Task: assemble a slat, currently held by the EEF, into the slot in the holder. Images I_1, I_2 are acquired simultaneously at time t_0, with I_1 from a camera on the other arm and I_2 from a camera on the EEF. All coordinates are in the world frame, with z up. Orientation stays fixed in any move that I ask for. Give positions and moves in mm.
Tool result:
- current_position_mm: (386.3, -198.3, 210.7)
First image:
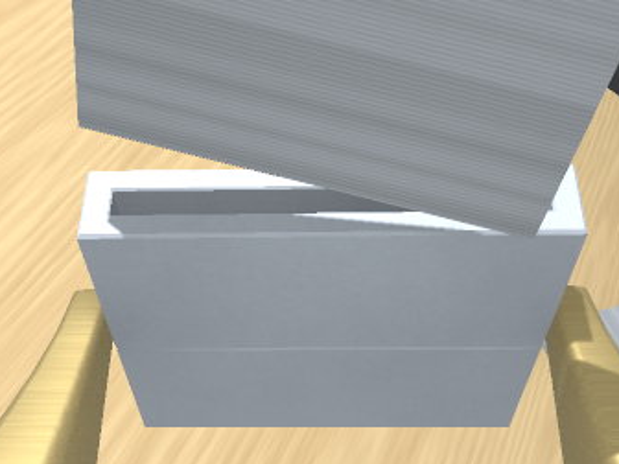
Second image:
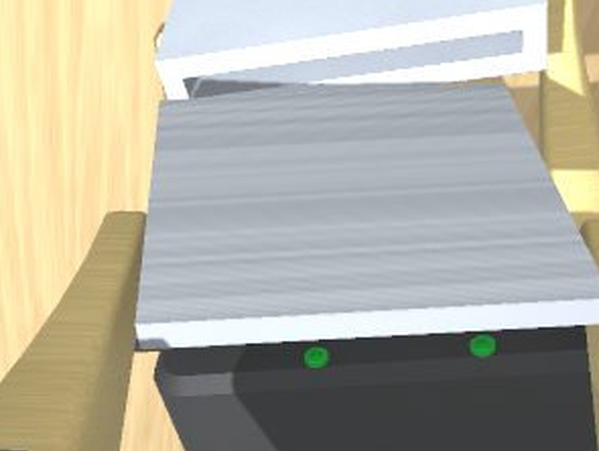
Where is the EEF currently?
(386.3, -198.3, 210.7)
